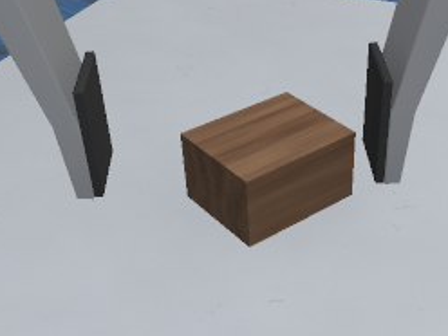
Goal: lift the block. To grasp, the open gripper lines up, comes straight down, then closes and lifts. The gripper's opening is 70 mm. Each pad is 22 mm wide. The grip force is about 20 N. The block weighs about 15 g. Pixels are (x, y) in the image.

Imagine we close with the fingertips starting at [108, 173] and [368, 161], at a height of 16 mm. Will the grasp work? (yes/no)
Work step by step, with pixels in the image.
Way in: clear.
The fingers overlap it by 5 mm from their tips.
Width at the pads: 48 mm
Once gripped, the pads press on it about 15° from head-on.
Weight: about 15 g
Center of mass: [269, 165], 7 mm horizontally from the middle of where it's gripped
The pads can hold that.
Answer: yes
